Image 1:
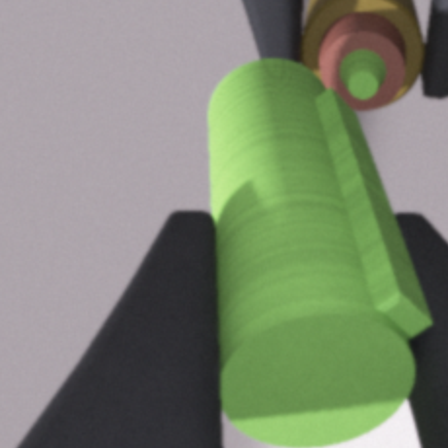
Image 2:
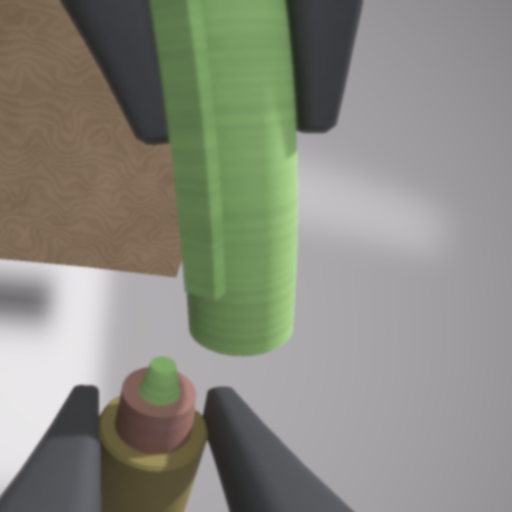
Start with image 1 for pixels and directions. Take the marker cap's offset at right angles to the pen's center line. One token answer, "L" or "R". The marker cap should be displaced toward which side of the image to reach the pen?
R
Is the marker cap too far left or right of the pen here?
left
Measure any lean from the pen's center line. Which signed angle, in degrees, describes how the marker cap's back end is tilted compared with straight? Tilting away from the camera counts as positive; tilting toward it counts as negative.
+3.5°
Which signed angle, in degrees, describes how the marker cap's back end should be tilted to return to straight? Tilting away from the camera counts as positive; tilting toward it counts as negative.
-3.5°
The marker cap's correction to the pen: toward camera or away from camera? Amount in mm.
Toward camera, 4 mm.
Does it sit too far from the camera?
Yes.
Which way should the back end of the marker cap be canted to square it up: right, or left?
It should be canted left.
